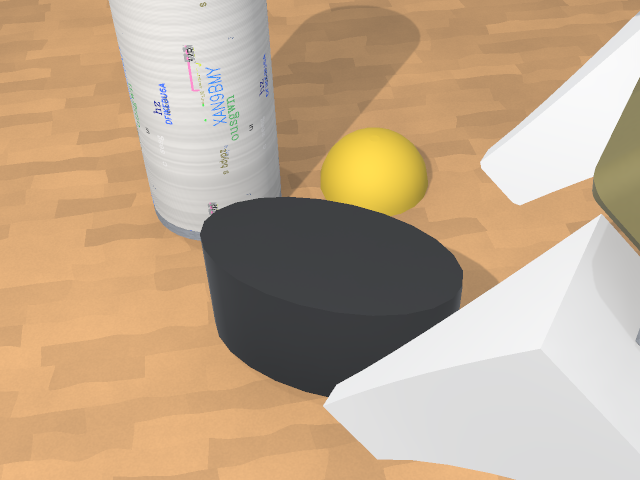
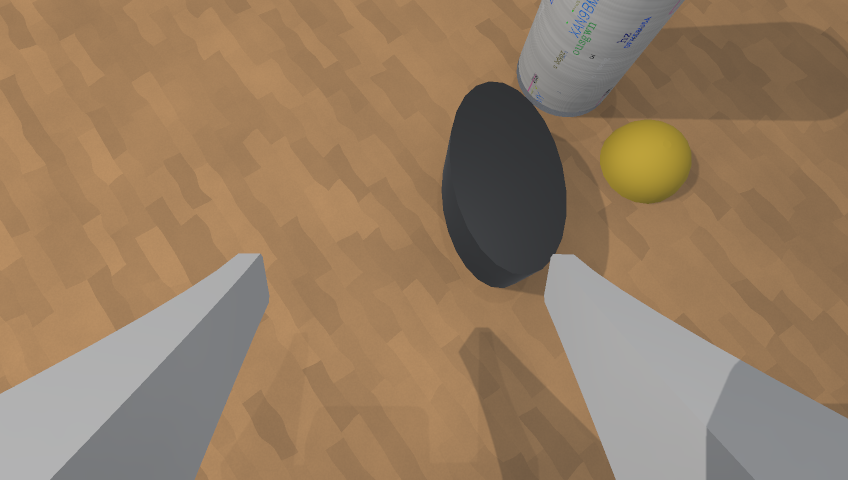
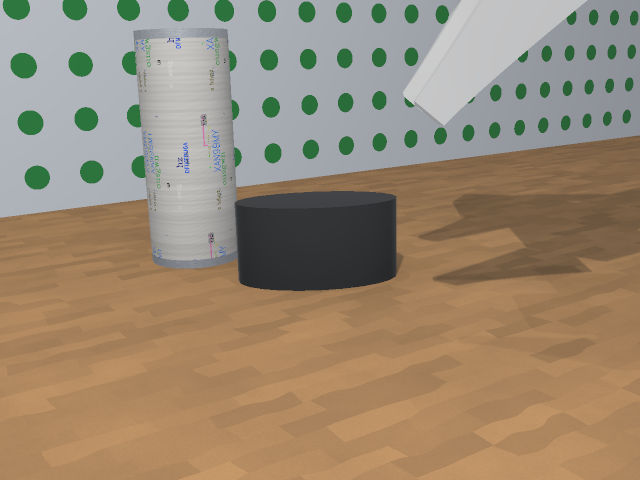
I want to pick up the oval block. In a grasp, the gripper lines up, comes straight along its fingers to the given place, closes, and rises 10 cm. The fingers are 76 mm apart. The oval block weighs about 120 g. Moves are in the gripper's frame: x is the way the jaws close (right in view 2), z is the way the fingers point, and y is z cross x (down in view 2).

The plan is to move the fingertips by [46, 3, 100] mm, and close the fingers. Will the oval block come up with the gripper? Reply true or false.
true
